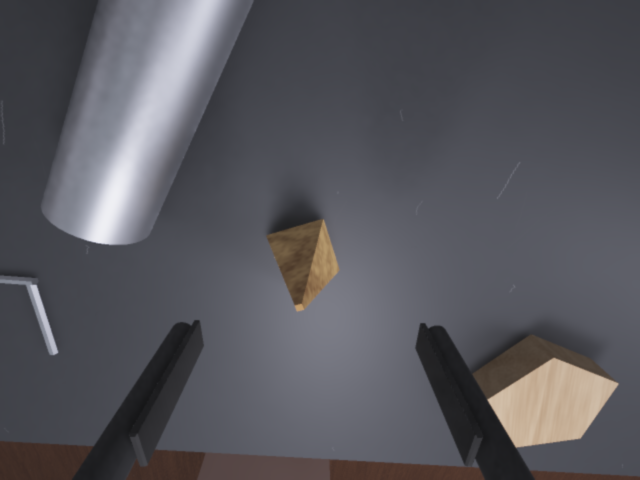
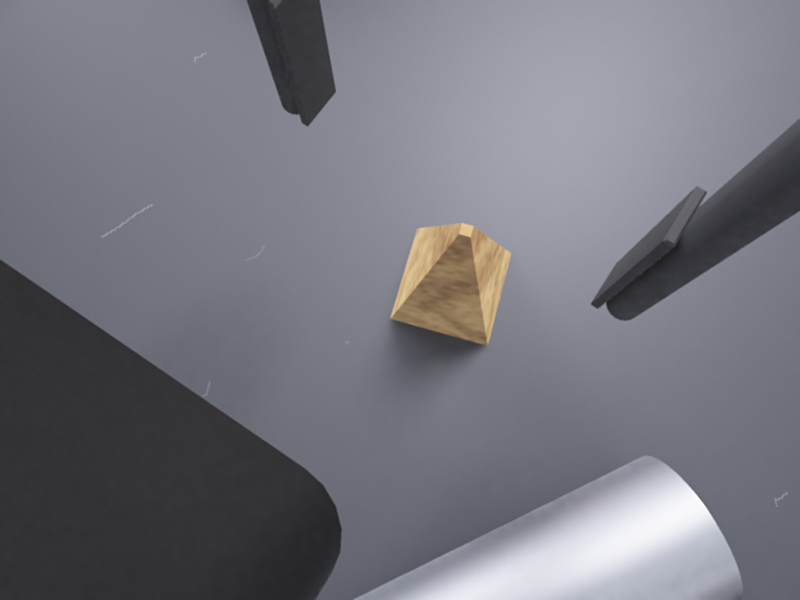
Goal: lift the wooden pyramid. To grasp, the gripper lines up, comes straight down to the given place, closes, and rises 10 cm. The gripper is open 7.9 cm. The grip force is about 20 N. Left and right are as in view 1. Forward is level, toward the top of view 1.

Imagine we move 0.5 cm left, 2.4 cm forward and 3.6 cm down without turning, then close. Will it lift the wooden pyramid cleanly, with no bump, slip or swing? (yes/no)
no

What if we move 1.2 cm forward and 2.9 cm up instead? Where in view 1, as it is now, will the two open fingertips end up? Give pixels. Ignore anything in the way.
(155, 373) and (457, 376)
